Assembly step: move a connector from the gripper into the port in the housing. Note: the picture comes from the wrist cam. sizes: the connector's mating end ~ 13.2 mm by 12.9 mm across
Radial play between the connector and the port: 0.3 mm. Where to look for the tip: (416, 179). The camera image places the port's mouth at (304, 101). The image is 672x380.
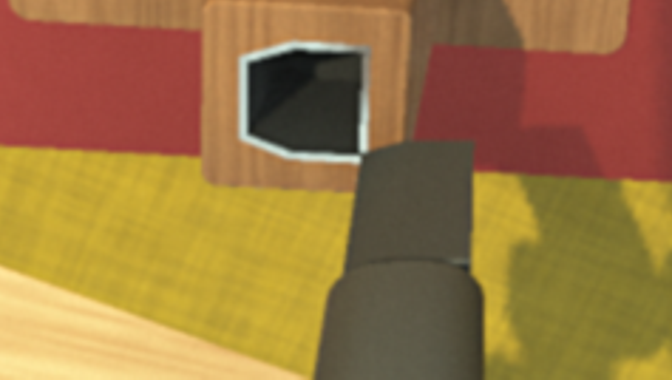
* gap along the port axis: 2.7 mm
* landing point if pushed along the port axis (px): (419, 163)
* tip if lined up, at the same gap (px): (298, 116)

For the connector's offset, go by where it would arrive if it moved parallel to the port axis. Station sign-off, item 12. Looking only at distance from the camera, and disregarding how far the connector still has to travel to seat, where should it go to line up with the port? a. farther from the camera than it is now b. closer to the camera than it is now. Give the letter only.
b

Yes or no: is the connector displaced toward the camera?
No

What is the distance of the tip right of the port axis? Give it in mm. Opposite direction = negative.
15.3

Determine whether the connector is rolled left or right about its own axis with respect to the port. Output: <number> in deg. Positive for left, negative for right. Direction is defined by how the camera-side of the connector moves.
0

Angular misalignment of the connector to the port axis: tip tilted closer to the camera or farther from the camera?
closer

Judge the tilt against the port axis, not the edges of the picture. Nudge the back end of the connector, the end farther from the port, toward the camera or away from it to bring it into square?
Toward the camera
